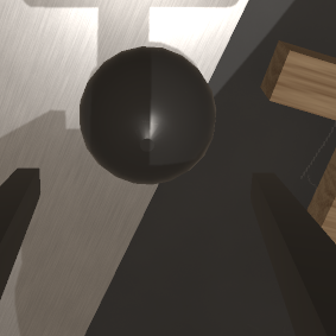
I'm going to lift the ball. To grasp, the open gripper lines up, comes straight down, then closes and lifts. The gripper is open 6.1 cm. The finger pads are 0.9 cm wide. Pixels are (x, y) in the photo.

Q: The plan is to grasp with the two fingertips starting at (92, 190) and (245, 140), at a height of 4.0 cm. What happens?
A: It slips out of the fingers as they lift.
